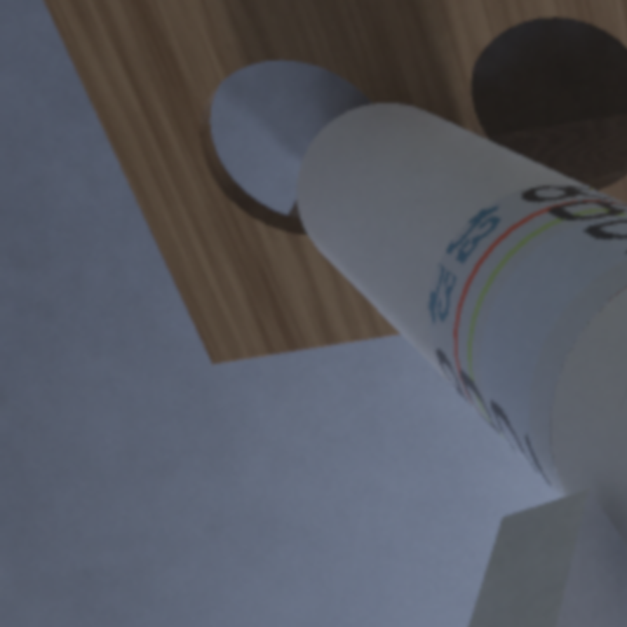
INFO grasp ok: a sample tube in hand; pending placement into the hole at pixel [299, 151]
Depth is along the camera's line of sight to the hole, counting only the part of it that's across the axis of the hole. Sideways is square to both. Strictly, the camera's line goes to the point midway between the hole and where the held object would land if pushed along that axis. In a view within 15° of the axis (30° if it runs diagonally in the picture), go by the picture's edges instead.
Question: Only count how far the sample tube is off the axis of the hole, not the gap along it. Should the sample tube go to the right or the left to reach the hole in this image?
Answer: The left
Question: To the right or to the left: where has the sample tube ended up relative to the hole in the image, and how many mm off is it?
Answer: To the right, 10 mm
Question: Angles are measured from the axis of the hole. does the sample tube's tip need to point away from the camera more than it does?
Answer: no
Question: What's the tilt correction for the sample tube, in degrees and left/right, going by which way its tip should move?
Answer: 14° right
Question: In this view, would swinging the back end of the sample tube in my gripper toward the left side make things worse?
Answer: No
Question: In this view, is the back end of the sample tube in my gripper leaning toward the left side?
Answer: No
